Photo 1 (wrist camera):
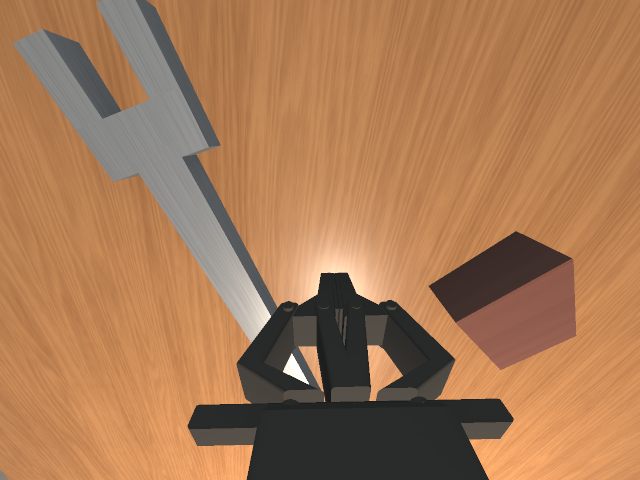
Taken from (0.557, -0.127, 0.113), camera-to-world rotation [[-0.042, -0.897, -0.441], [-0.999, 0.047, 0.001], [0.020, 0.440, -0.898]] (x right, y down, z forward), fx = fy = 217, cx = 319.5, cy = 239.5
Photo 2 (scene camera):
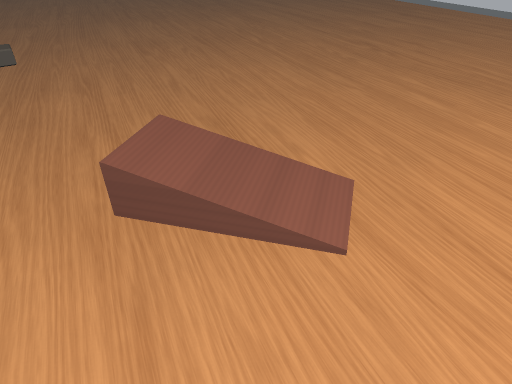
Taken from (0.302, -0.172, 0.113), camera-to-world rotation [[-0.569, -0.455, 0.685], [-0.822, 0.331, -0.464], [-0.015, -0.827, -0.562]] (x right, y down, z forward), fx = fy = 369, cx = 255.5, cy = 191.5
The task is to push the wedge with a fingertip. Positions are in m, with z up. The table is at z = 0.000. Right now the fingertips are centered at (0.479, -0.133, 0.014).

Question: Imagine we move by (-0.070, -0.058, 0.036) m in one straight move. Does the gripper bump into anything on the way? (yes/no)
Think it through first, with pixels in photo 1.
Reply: Path of the gripper's tip: (333, 286) to (443, 422)
Height above the table: 0.014 m to 0.050 m
Nothing is in the way.
Answer: no
